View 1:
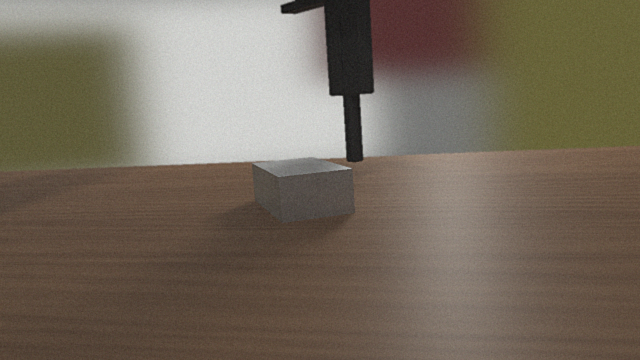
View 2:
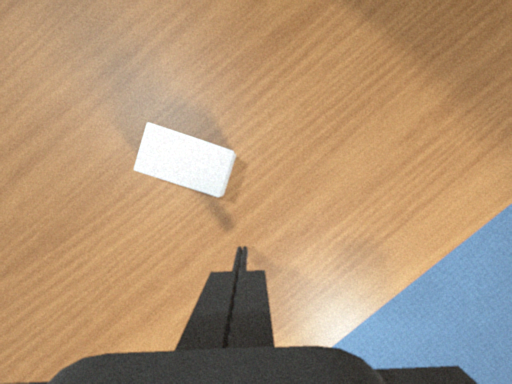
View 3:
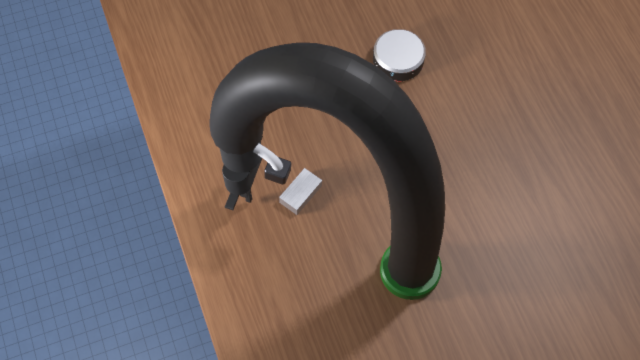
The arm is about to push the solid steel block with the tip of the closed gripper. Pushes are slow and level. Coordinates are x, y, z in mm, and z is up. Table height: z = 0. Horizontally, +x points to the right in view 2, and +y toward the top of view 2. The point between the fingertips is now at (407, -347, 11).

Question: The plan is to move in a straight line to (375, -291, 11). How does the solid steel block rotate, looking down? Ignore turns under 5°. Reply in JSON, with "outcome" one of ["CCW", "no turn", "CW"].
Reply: {"outcome": "CCW"}
